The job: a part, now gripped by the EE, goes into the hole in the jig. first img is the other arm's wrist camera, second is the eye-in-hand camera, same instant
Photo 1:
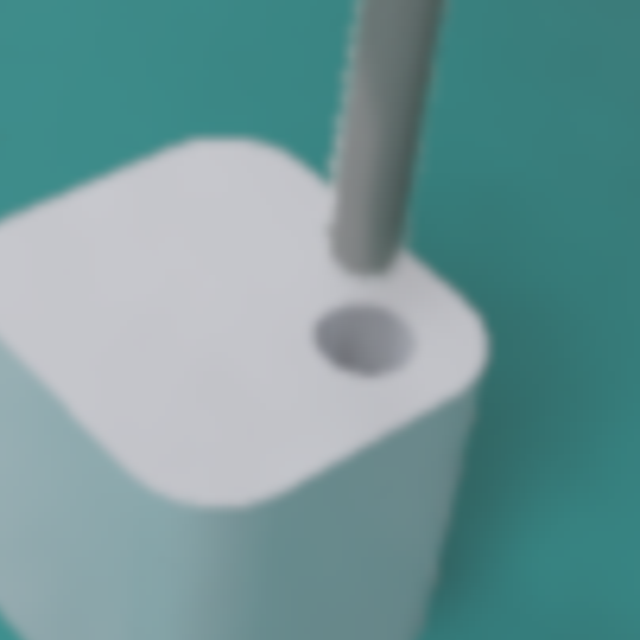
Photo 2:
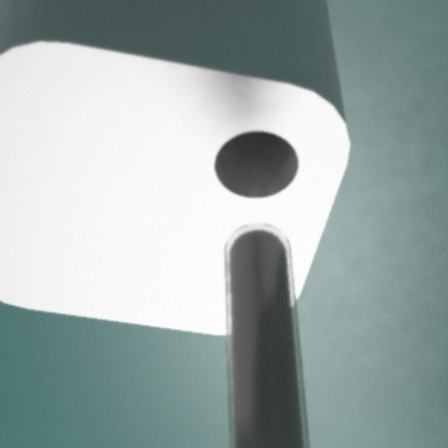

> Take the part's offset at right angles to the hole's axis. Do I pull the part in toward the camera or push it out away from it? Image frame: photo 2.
Pull it in toward the camera, 3.0 mm.
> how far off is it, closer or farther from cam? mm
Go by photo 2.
farther, 3.0 mm
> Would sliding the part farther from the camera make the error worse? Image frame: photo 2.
Yes
